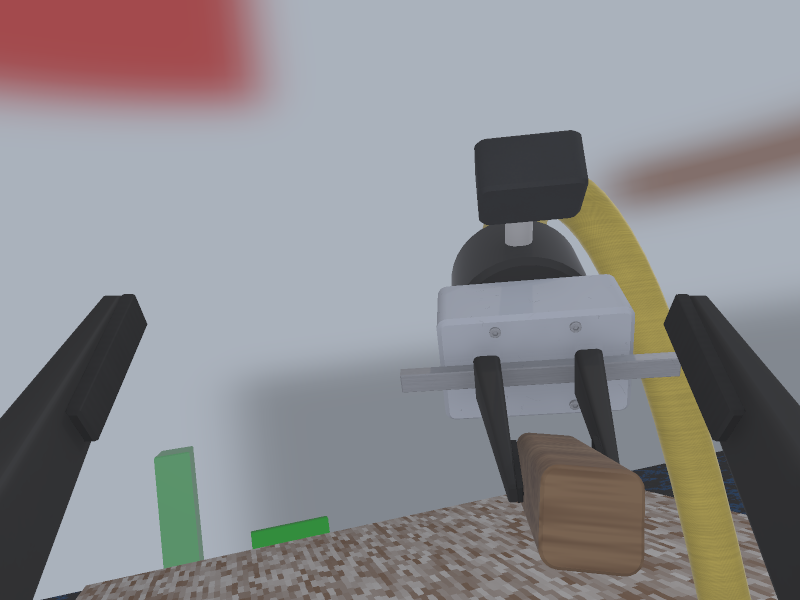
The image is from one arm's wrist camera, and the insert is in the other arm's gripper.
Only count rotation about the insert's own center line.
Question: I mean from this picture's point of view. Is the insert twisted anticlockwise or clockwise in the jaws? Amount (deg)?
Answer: 7 degrees clockwise
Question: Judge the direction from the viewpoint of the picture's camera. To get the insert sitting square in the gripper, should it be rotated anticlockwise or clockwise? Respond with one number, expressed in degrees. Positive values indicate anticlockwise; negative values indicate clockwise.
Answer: +7
